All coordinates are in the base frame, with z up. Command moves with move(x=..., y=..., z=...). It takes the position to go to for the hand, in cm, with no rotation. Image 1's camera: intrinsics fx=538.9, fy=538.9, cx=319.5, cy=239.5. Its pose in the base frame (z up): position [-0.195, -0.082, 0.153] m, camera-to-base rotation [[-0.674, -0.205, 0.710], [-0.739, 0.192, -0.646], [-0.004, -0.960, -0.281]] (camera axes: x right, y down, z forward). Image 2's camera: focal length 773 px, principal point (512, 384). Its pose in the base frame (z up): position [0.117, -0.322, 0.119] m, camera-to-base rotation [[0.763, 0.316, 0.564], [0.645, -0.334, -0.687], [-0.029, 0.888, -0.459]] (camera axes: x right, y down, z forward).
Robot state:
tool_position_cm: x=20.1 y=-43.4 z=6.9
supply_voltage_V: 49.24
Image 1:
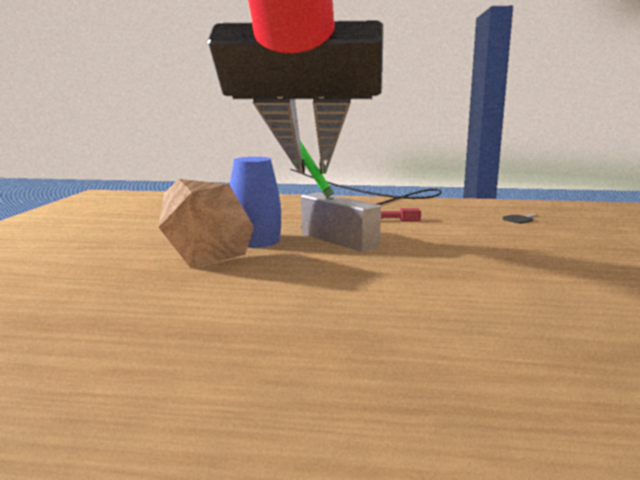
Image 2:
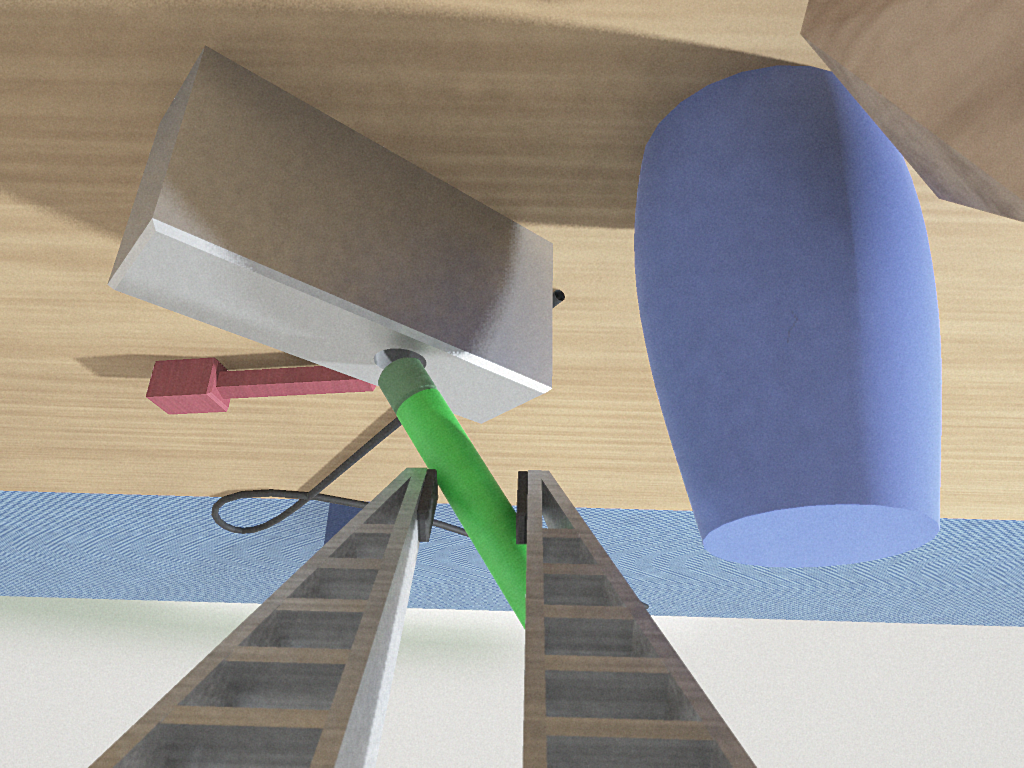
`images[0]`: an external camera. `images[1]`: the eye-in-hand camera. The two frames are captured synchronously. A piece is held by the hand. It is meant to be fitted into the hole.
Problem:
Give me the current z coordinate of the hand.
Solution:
6.9
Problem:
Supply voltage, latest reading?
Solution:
49.24 V
